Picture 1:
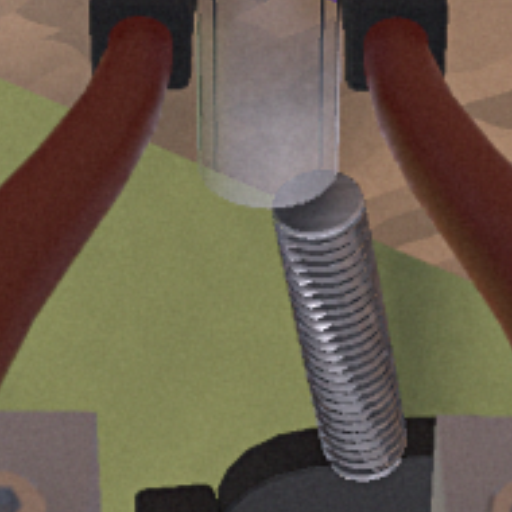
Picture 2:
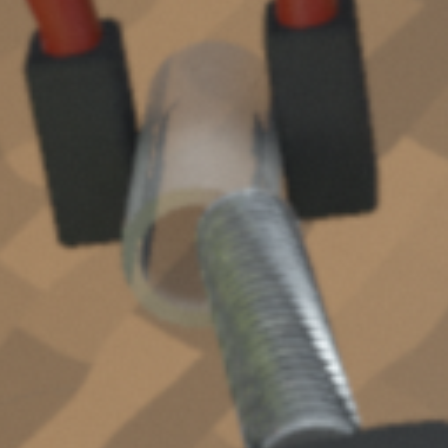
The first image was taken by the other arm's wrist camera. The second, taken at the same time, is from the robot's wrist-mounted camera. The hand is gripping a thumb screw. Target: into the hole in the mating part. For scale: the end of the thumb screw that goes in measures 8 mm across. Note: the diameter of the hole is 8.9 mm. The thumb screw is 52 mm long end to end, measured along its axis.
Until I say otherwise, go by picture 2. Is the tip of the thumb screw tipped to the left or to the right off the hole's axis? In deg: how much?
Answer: 10° left
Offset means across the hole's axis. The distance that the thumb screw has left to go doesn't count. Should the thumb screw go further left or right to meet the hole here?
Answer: left
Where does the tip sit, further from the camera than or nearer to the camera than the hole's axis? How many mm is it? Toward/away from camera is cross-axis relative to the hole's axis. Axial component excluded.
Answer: 3.3 mm nearer
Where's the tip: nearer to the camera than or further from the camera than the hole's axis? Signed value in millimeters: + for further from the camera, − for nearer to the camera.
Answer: -3.3
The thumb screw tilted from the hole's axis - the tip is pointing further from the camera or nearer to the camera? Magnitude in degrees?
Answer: 3° nearer
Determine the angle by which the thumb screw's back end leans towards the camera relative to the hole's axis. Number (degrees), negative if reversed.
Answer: -3
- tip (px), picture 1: (316, 200)
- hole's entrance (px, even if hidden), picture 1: (267, 163)
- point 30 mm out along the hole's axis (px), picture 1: (267, 432)
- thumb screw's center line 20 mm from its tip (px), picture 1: (350, 366)
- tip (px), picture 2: (246, 233)
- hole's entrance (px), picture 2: (198, 258)
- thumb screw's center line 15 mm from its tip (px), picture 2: (276, 342)
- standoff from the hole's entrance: 1.8 mm
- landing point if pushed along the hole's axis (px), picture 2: (247, 222)
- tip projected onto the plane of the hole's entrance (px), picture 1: (317, 182)
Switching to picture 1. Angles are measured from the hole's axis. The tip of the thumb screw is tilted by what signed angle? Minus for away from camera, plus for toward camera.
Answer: +5°
